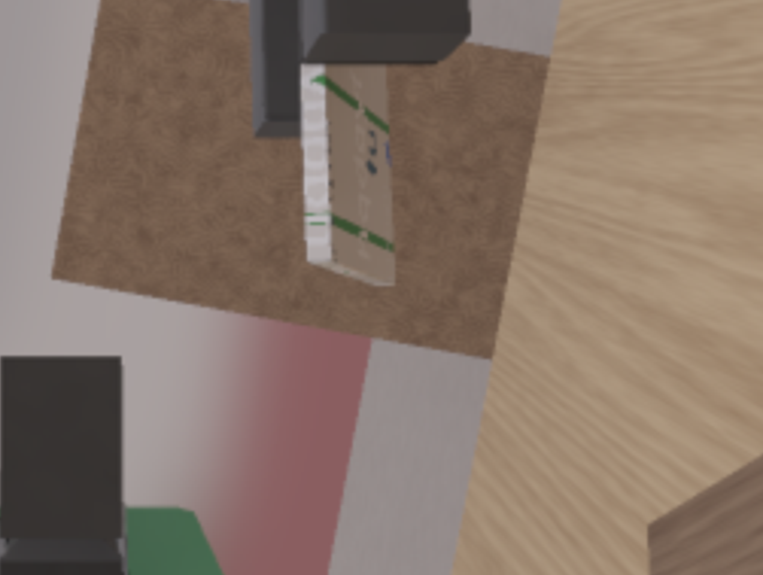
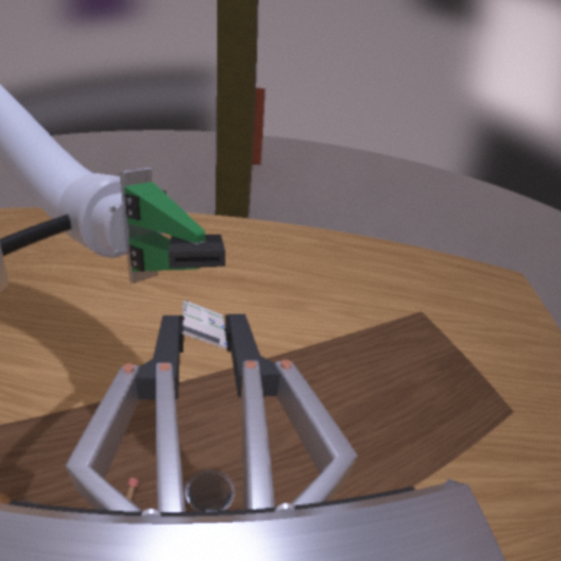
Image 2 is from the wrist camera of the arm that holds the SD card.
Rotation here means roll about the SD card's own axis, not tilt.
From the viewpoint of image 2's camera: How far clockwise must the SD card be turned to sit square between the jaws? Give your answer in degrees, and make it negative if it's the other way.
-25
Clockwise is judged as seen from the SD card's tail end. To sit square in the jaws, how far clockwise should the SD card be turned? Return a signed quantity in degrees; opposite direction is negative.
-25
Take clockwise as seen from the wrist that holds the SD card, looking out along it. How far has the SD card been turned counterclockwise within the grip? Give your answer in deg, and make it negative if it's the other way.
-25
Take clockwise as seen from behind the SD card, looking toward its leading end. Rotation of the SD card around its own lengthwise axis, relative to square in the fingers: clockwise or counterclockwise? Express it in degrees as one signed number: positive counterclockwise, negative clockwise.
-25
